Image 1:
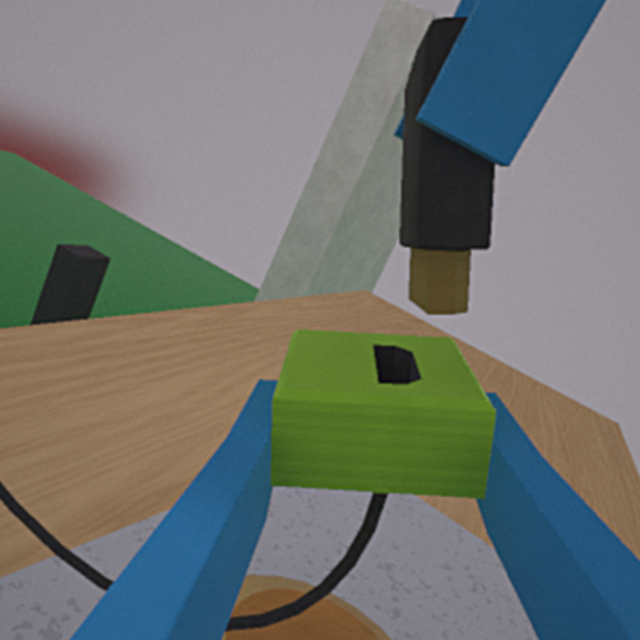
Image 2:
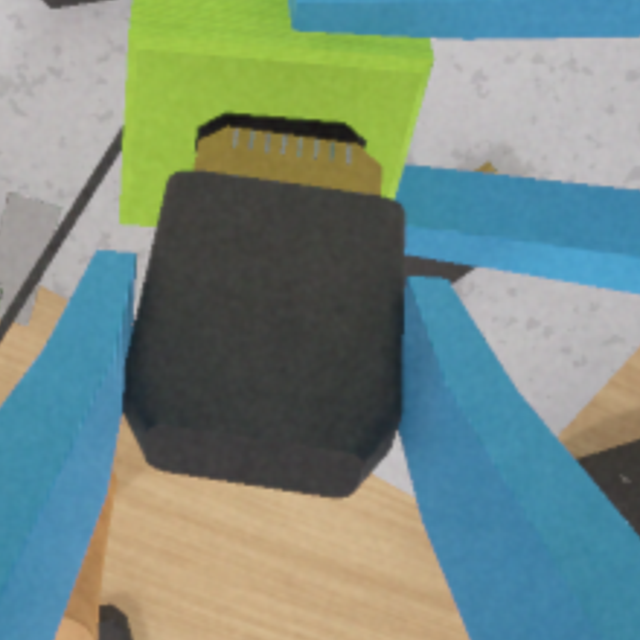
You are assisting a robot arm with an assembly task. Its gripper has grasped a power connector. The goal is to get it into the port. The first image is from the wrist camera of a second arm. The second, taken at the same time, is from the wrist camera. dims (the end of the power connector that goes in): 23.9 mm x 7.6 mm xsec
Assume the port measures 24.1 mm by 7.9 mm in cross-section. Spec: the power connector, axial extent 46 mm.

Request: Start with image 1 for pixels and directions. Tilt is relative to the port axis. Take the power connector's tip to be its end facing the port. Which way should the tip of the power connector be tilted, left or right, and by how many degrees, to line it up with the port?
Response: Left, 2.9 degrees
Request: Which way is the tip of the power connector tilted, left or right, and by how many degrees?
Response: Right, 2.9 degrees
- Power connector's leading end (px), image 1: [437, 307]
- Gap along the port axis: 11.1 mm
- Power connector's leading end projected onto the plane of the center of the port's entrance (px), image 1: [431, 365]
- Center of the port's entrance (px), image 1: [396, 363]
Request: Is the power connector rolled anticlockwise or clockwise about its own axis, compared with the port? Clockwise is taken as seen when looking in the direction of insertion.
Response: Anticlockwise
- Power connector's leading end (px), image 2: [289, 156]
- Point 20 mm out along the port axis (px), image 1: [405, 256]
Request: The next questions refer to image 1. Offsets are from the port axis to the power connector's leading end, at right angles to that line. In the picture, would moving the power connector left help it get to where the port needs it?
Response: Yes
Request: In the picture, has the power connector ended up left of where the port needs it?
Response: No
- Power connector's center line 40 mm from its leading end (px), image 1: [448, 74]
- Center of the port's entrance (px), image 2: [281, 138]
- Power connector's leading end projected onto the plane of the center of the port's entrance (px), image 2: [287, 102]
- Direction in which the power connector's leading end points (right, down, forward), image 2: [0.14, -0.71, 0.69]
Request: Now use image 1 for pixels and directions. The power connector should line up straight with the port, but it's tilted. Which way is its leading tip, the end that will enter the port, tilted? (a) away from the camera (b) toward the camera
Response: b
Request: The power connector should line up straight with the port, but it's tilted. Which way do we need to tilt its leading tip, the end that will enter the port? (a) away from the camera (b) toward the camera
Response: a
